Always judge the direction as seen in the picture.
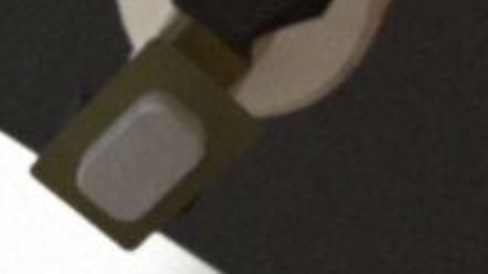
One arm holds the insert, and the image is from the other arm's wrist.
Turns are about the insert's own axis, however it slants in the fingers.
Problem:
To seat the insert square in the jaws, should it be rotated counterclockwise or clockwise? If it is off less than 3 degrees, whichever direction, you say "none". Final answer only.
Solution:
Counterclockwise
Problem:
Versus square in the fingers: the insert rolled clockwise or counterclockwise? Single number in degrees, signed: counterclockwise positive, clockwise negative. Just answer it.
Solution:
-12
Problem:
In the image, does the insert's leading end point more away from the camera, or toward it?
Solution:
Toward
